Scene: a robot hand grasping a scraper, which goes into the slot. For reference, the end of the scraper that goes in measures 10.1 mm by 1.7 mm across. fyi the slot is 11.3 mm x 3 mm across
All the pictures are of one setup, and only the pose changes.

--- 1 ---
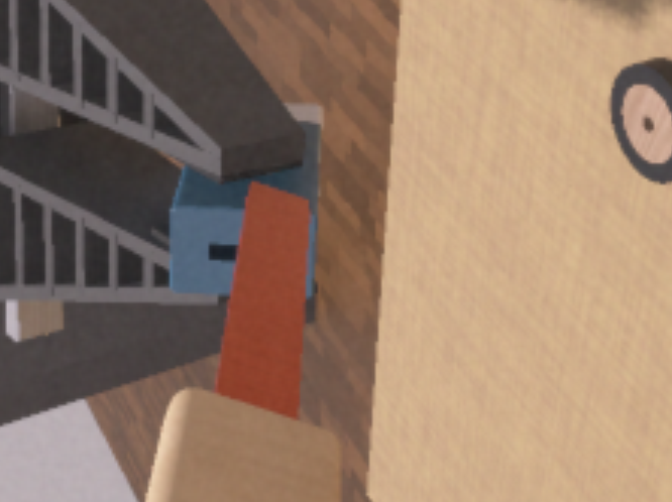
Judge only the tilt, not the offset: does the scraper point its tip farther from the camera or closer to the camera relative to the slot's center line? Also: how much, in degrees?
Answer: 0.0 degrees
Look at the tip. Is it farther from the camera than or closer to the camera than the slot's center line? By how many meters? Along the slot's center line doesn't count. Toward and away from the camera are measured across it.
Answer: 0.0120 m closer
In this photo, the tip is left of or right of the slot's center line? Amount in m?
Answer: 0.0046 m right
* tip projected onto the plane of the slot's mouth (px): [279, 189]

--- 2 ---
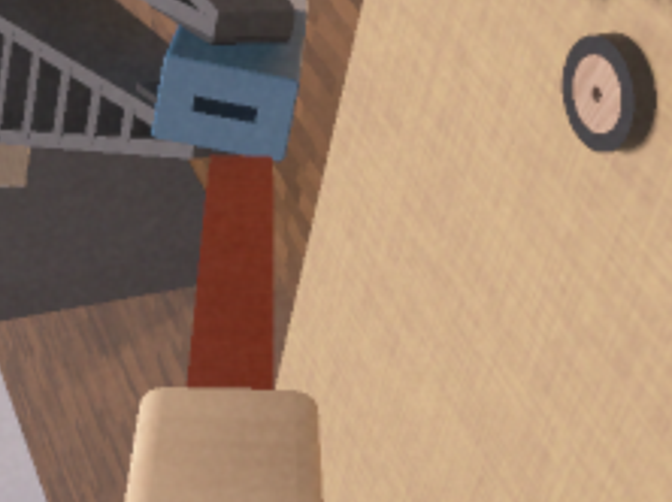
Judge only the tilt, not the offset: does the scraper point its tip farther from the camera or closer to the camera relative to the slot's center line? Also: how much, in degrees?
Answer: 1.2 degrees closer
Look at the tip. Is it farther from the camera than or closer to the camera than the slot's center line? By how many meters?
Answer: 0.0010 m closer
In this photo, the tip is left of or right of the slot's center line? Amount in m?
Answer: 0.0045 m right
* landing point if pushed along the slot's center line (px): [251, 110]

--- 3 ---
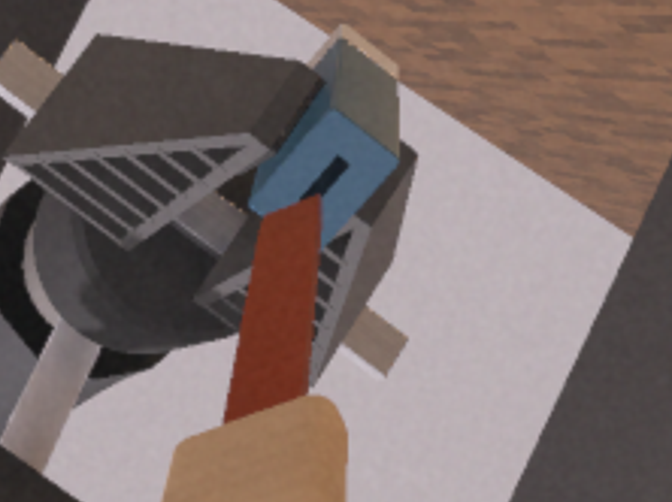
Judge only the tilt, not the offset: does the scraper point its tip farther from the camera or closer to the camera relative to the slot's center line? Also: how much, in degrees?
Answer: 1.1 degrees farther
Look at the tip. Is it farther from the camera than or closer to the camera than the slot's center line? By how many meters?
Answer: 0.0028 m closer
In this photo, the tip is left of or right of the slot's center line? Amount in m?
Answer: 0.0045 m left
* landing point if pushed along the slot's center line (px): [300, 164]
